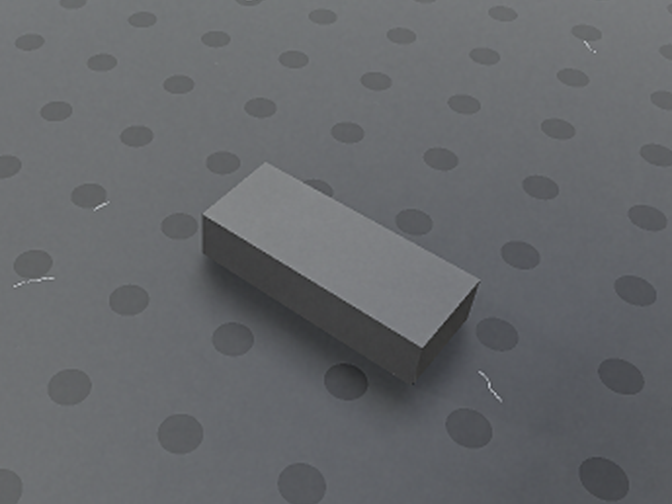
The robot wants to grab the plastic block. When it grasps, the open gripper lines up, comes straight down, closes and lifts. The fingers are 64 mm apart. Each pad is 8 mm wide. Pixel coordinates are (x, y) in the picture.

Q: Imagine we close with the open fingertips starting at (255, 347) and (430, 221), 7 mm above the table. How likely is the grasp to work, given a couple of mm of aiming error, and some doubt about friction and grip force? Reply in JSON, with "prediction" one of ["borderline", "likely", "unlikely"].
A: {"prediction": "likely"}
